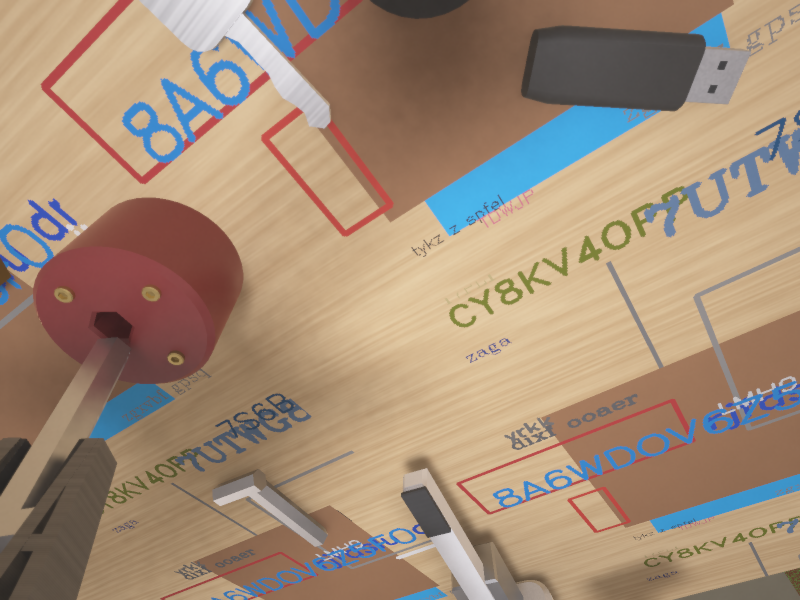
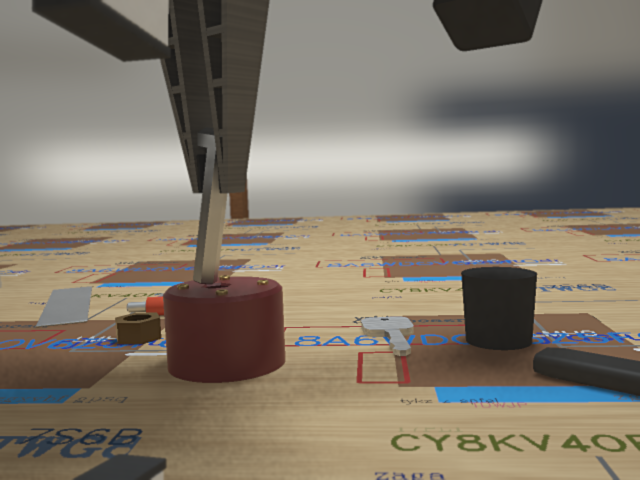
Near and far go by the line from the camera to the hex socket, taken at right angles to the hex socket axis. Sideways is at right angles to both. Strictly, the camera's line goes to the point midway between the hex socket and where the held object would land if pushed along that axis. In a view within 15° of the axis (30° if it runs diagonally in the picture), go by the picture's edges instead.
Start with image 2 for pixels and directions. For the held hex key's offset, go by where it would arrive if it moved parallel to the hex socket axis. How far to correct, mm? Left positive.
-4 mm

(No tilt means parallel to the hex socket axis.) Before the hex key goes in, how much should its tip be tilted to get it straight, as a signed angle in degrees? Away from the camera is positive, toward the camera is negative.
-5°

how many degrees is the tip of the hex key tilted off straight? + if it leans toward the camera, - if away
-5°

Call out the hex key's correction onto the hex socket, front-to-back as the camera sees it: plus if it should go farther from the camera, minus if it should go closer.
+3 mm

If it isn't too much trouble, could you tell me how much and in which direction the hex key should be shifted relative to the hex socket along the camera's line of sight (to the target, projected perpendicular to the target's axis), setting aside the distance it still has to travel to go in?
3 mm away from the camera

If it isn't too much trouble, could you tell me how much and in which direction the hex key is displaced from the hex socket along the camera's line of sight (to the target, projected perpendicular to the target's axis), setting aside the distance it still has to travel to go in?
3 mm toward the camera

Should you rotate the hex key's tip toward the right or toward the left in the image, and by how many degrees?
Toward the right, 9°
